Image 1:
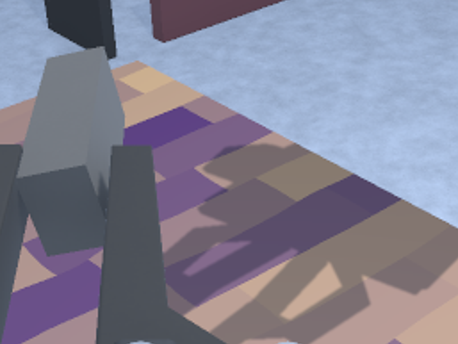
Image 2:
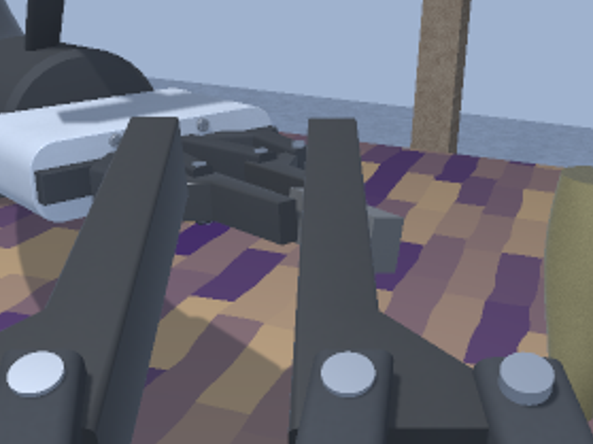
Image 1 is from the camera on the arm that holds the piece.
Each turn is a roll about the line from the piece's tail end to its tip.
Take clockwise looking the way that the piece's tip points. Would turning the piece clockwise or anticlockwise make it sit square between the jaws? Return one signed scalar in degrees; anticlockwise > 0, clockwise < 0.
-14
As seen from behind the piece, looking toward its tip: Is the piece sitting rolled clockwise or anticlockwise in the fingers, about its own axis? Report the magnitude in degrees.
anticlockwise, 14°
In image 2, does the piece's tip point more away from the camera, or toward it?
toward
